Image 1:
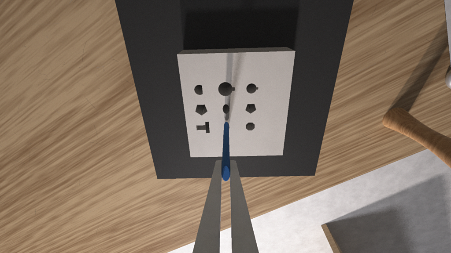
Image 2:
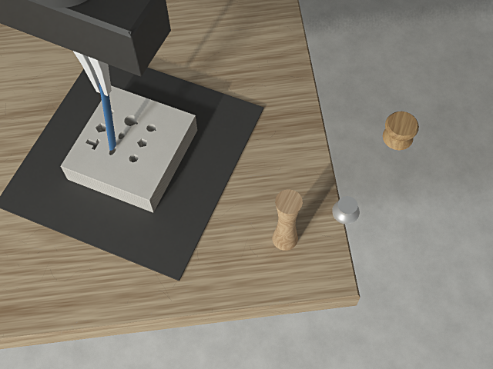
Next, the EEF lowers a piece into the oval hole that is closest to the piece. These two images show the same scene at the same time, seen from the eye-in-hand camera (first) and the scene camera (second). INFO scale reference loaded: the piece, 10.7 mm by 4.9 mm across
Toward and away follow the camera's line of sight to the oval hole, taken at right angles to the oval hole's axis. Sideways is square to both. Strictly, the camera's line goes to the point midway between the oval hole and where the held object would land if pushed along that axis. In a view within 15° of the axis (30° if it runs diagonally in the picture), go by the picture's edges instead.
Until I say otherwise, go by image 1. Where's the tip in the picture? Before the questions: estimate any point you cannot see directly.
(226, 126)
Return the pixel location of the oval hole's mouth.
(226, 127)
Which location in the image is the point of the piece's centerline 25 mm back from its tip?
(226, 135)
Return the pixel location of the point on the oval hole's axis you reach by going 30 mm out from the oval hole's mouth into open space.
(226, 142)
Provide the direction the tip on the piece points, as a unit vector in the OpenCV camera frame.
[0.00, -0.30, 0.95]
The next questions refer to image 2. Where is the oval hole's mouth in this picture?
(112, 150)
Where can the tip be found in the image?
(112, 147)
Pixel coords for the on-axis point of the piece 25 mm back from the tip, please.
(110, 130)
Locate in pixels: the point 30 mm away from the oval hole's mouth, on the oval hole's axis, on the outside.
(106, 134)
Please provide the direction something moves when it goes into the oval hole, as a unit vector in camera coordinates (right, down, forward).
[0.01, 0.46, 0.89]
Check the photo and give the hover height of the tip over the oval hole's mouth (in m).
0.0035 m
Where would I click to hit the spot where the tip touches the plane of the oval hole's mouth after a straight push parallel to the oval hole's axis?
(113, 148)
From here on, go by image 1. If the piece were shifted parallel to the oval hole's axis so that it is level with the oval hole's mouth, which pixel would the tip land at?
(226, 125)
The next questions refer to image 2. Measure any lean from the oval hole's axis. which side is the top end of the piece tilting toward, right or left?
right
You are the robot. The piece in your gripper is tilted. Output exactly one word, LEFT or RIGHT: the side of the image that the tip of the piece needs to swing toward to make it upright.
RIGHT
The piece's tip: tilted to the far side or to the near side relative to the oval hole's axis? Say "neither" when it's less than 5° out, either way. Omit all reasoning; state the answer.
near side
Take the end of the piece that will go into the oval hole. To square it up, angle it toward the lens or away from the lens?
Away from the lens
